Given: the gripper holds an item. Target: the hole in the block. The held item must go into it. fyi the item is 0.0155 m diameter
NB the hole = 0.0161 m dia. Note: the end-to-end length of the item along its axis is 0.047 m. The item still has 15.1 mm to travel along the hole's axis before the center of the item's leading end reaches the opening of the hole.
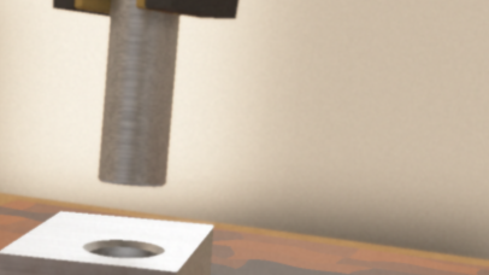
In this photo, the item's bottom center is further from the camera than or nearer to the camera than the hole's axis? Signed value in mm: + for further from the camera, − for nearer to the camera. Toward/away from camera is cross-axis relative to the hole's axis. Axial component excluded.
-0.4
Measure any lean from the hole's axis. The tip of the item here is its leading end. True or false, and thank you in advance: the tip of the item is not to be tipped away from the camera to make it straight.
False
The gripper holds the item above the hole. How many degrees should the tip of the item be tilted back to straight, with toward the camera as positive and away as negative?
-6.0°
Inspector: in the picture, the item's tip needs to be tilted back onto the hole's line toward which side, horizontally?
Right
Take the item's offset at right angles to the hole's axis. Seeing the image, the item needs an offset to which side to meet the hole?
The left
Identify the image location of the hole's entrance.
(123, 248)
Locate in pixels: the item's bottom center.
(131, 183)
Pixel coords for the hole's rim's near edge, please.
(123, 257)
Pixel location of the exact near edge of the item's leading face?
(131, 186)
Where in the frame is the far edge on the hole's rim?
(124, 240)
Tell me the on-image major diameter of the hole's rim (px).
70 px
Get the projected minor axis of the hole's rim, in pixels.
16 px
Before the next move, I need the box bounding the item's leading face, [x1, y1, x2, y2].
[100, 180, 162, 187]
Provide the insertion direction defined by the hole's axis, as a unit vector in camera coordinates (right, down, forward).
[-0.03, 0.98, 0.21]
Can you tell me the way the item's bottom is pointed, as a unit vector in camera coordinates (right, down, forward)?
[-0.07, 0.99, 0.11]
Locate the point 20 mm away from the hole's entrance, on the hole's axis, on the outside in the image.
(127, 162)
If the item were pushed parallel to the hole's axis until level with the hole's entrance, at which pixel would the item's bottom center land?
(128, 249)
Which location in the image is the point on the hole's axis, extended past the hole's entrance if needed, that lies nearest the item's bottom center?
(126, 183)
